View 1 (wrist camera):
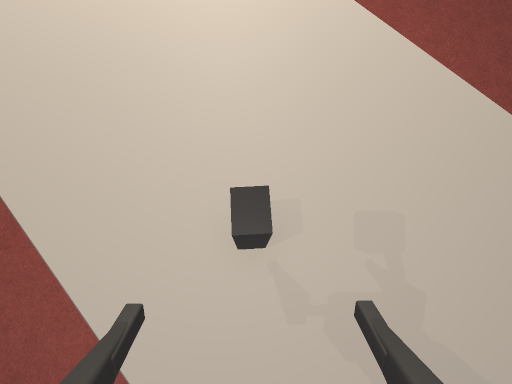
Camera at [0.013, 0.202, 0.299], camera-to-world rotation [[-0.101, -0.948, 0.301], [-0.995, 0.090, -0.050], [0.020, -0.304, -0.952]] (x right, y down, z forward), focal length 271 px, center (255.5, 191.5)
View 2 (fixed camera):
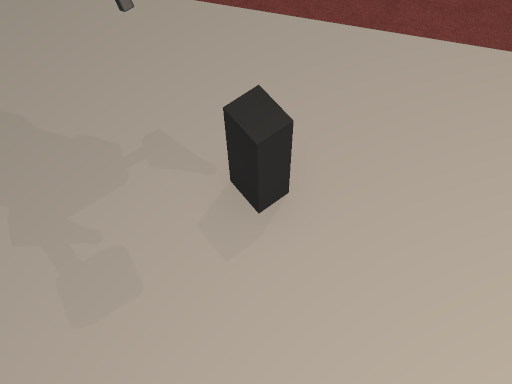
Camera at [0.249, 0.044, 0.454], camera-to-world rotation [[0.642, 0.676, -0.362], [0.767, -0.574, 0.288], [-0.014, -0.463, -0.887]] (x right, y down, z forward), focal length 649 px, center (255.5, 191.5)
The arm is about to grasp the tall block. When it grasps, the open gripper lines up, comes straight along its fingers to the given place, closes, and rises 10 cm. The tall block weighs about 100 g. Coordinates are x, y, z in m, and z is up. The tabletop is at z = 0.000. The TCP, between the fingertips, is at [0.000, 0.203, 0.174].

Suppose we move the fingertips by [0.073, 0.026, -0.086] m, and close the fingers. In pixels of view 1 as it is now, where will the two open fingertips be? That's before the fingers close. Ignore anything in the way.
[153, 203] and [264, 203]

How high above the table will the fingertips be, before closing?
0.088 m

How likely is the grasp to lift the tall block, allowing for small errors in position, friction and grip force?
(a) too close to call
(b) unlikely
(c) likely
b
